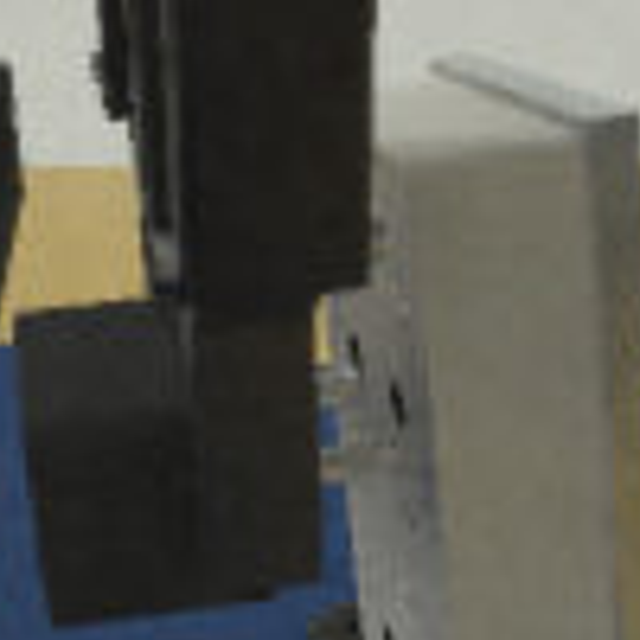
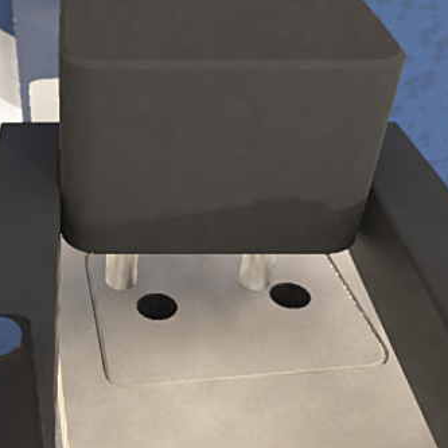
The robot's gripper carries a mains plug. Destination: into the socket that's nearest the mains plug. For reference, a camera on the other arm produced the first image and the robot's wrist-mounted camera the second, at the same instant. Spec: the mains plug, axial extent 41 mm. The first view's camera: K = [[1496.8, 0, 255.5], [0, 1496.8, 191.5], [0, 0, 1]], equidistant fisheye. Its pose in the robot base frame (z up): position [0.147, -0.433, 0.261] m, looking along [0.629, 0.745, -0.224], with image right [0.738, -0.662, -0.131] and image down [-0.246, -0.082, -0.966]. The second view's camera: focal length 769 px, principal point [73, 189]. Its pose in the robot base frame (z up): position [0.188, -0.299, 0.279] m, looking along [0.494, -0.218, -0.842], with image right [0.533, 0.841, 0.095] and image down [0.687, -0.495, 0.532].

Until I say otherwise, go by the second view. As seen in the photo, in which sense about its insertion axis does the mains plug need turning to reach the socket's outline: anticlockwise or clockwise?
anticlockwise

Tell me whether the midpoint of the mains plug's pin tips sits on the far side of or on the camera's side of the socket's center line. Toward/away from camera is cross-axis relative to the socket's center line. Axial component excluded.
Far side

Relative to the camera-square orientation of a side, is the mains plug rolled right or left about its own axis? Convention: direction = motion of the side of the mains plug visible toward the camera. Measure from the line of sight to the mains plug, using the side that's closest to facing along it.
Right

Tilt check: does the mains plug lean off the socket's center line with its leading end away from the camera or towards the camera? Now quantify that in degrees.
3 deg away

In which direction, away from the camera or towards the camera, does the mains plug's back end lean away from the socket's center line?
Towards

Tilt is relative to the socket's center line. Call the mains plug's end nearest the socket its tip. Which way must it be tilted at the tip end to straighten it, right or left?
right

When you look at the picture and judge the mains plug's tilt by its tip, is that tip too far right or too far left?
The tip is too far left.

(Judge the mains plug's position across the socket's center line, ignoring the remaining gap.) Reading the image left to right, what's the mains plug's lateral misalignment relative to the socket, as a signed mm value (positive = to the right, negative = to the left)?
-5.2 mm

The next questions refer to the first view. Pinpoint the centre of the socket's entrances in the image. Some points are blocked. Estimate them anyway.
[375, 377]

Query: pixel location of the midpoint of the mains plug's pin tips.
[379, 417]

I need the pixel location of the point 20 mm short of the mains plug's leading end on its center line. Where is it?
[209, 441]

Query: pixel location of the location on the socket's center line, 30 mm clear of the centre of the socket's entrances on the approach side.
[126, 425]

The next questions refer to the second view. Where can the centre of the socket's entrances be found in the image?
[223, 300]

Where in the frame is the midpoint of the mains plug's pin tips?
[187, 282]

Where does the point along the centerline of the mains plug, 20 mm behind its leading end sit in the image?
[201, 165]

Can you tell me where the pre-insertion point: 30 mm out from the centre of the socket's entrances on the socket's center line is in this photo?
[244, 108]

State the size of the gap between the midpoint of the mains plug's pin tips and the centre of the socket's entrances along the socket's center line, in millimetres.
1.1

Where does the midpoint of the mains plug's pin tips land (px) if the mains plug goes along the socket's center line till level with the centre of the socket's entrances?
[187, 288]

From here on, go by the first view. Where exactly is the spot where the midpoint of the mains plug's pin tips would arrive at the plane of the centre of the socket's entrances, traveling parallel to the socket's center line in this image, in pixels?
[388, 415]
